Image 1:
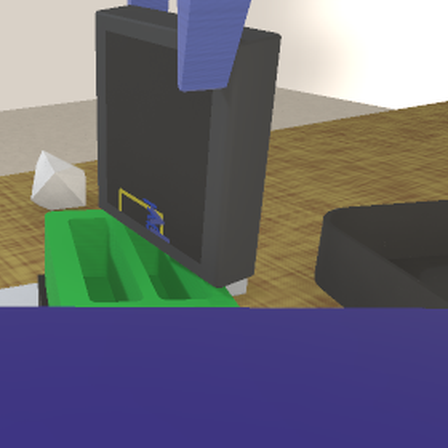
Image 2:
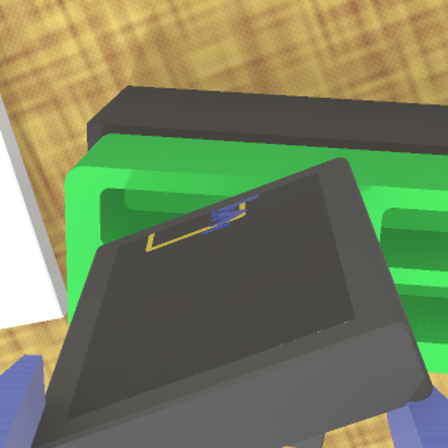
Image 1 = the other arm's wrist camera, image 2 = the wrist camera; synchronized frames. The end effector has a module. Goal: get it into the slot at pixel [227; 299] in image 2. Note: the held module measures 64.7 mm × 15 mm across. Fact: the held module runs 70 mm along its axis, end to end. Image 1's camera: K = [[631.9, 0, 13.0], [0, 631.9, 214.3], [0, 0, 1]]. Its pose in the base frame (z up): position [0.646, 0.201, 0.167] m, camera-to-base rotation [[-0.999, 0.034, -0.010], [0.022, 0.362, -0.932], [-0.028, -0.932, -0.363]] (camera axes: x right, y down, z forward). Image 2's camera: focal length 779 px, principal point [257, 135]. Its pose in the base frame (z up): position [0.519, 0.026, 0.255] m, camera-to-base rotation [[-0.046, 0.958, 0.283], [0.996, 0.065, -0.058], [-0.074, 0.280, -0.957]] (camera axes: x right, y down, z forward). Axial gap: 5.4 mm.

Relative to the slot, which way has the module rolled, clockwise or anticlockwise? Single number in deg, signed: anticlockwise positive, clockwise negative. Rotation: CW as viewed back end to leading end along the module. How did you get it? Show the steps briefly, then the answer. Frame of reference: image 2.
Across its leading end, its midline runs from [109, 271] to [353, 181]
Matched to the slot, that would run from [96, 223] to [360, 231]
So it's rolled about 24° anticlockwise
=> +24
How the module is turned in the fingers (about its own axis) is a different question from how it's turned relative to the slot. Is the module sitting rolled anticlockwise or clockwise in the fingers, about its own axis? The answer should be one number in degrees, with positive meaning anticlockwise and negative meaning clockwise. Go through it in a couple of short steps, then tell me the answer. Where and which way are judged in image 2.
Across its leading end, its midline runs from [109, 271] to [353, 181]
Square in the fingers, that would run from [96, 223] to [360, 231]
So it's rolled about 24° anticlockwise
=> +24
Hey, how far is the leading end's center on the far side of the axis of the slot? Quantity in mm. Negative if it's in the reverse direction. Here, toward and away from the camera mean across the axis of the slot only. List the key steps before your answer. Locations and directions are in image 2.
Image 2: leading end at [229, 227], slot at [227, 299]
Image 1: leading end at [167, 237], slot at [100, 254]
Let g be the gap along the axis, d the offset away from image 2's camera, and s the offset to the right in image 2
s ≈ -3.9 mm
In image 2 it looks -16.5 mm out along the axis: 0.48 g + 0.88 d + 0.02 s = -16.5
In image 1 it looks 6.3 mm out along the axis: 0.91 g + 0.01 d - 0.42 s = 6.3
Solving: g = 5.4 mm, d = -21.6 mm
=> -21.6
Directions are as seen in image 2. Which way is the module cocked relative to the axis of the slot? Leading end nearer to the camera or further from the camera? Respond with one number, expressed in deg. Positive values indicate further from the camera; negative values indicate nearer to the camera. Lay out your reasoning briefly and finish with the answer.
If it were straight, the module would be seen about 24° from end-on
It's seen about 26° from end-on
Its back end leans 26 - 24 = 2° further from the camera, so its leading end points nearer to the camera
=> -2
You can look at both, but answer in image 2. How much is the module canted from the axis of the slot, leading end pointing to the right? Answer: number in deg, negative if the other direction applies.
-6
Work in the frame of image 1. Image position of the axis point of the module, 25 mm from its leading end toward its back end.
[170, 168]
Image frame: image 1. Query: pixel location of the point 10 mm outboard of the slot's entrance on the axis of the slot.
[101, 226]
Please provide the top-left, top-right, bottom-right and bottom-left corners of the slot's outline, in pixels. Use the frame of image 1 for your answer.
[67, 218], [108, 217], [145, 301], [90, 303]
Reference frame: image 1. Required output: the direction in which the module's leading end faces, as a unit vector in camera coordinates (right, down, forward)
[0.08, 0.89, 0.46]
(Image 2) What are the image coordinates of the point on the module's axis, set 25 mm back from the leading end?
[228, 280]
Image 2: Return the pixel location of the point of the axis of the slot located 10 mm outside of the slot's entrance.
[222, 318]
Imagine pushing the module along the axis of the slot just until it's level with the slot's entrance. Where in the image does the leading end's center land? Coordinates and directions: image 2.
[231, 219]
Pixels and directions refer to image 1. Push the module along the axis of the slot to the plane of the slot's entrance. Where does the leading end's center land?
[166, 252]
